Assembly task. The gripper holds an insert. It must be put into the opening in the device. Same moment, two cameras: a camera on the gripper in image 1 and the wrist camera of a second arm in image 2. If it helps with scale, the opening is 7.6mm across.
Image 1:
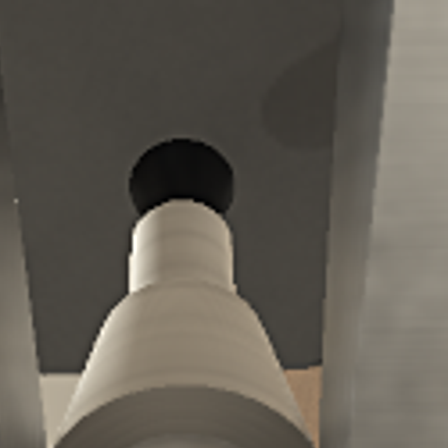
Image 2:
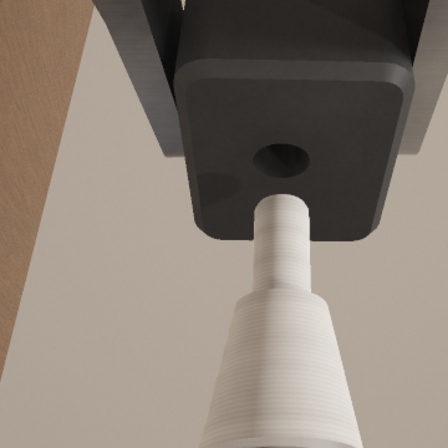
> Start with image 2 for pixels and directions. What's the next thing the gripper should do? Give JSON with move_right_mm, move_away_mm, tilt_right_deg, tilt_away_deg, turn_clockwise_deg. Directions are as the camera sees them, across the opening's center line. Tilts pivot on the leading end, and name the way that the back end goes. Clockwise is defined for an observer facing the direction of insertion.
{"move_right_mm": 0.0, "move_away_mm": 0.0, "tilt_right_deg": 0, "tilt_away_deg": 0, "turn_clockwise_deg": 0}
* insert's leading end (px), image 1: (181, 239)
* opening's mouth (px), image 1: (182, 186)
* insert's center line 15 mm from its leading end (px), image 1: (182, 361)
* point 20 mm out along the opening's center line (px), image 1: (183, 339)
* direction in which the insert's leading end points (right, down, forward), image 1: [0.00, -0.67, 0.75]
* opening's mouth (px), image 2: (281, 161)
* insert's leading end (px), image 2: (281, 207)
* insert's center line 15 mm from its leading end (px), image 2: (281, 319)
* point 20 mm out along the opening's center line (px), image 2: (281, 299)
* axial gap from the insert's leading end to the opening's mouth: 7.4 mm
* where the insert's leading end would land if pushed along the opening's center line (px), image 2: (281, 161)
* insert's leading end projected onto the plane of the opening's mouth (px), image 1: (181, 187)

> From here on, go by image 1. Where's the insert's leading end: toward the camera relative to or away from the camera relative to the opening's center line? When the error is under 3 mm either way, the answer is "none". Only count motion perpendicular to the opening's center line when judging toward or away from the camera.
none
